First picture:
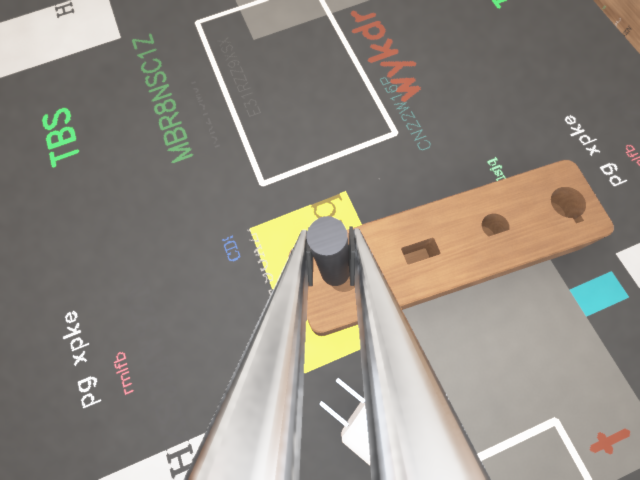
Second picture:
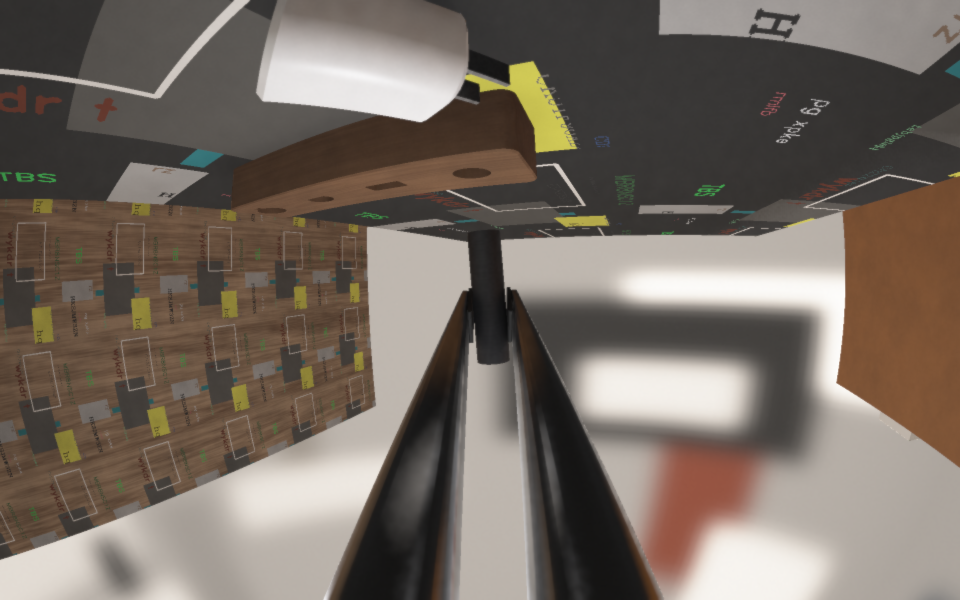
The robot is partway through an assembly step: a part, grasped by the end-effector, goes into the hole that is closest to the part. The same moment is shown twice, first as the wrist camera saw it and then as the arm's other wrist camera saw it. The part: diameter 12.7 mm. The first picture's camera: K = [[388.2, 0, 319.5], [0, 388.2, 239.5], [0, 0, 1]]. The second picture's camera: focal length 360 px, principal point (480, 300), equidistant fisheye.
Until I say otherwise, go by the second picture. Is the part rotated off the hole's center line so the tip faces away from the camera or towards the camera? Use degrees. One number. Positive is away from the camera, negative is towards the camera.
1.0

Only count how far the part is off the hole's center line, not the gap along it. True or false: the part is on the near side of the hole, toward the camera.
True

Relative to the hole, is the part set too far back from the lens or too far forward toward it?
Too far forward toward the lens, 3.6 mm.

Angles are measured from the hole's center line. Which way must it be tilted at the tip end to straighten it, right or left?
right
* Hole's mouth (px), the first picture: (343, 276)
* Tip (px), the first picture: (335, 271)
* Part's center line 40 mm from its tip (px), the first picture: (329, 244)
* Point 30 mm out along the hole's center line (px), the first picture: (345, 260)
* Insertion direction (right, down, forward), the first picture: [0.03, 0.32, 0.95]
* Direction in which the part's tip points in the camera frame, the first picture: [0.09, 0.30, 0.95]
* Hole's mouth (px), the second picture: (471, 173)
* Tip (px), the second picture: (483, 232)
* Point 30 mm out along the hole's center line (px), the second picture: (473, 247)
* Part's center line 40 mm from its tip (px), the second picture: (491, 336)
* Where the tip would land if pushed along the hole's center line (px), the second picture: (482, 170)
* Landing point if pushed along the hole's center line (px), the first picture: (335, 283)
